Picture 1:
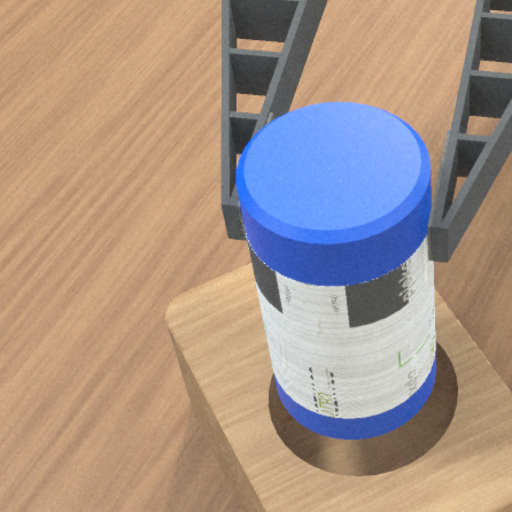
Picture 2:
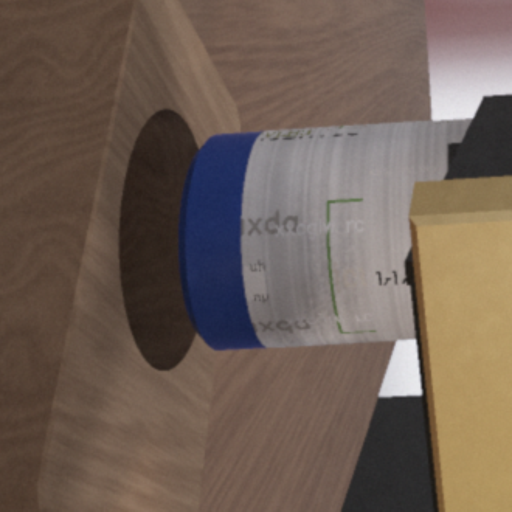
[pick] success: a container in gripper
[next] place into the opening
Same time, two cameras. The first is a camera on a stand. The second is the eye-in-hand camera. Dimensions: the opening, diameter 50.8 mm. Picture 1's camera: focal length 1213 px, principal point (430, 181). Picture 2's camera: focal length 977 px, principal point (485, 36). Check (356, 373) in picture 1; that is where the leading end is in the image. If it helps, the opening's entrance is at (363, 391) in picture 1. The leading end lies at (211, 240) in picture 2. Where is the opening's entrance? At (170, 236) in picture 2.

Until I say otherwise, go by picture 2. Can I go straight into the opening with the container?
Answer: Yes. It's lined up and straight, so slide it straight in.
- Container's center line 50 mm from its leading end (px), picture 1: (342, 252)
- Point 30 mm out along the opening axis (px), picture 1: (356, 324)
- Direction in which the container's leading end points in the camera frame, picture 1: [0.02, 0.68, 0.73]
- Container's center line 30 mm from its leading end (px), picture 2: (361, 231)
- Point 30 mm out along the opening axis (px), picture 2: (320, 227)
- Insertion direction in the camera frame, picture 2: [-1.00, 0.06, 0.03]
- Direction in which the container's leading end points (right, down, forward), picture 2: [-1.00, 0.06, 0.03]
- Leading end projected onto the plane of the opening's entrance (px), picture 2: (171, 242)
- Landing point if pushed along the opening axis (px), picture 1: (358, 390)
